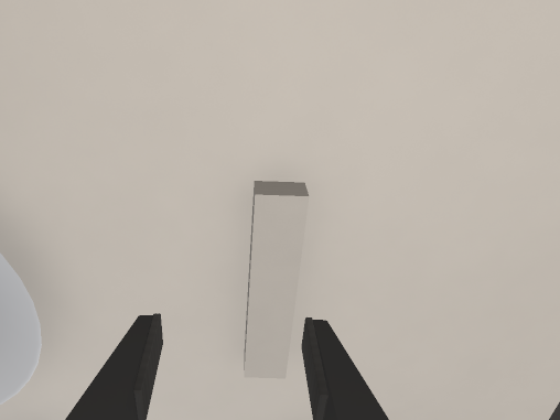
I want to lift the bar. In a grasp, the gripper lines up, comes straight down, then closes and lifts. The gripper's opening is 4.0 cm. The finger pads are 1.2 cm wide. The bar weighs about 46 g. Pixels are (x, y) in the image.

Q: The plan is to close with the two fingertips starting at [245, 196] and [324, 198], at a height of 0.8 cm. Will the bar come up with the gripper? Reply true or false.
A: true
